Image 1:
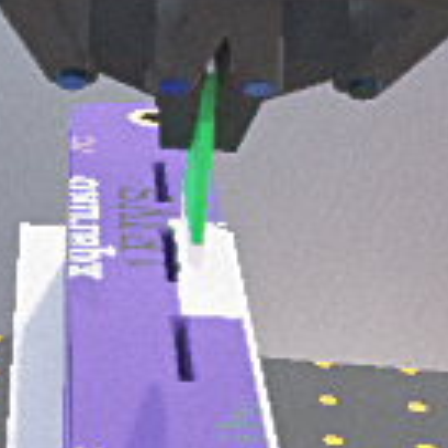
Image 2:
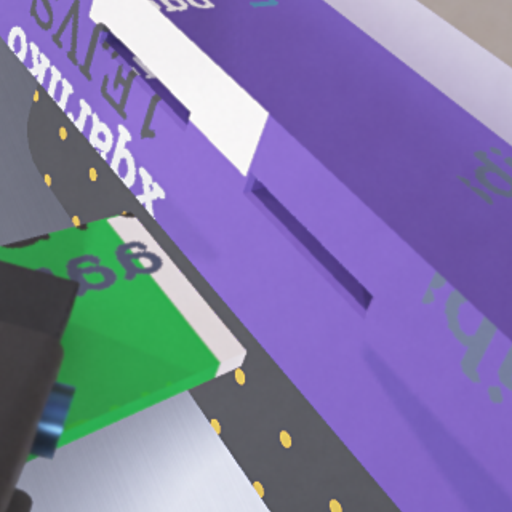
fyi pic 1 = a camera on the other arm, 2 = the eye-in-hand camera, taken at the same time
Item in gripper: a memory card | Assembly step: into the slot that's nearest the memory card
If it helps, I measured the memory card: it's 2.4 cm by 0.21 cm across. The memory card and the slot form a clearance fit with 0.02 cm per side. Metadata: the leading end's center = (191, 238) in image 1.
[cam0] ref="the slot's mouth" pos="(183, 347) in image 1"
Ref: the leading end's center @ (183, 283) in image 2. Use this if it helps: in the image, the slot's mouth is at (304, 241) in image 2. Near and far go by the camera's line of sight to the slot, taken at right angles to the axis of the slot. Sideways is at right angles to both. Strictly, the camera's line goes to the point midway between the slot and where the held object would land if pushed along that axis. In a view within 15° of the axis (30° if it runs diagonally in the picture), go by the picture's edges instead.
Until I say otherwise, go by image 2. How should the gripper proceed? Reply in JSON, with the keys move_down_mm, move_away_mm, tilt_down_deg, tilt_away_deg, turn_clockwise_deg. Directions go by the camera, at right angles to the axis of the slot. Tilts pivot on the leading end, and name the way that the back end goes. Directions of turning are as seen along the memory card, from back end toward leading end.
{"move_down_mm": 0.0, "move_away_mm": 0.0, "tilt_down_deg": 0, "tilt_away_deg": 0, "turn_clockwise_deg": 0}

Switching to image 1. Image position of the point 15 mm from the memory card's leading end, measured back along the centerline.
(197, 151)

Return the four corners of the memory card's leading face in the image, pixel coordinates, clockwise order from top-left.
(180, 211), (193, 211), (202, 267), (189, 266)

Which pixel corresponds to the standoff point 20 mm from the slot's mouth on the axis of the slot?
(191, 236)

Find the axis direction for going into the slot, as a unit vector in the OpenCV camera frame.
[0.00, 0.93, 0.36]

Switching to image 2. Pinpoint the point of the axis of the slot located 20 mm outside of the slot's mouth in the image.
(181, 284)

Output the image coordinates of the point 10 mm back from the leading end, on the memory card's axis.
(109, 309)

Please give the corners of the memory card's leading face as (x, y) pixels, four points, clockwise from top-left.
(132, 211), (247, 351), (242, 365), (127, 224)

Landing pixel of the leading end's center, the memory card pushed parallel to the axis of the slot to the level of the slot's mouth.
(304, 241)

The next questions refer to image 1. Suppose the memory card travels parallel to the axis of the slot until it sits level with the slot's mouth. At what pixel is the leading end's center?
(183, 347)
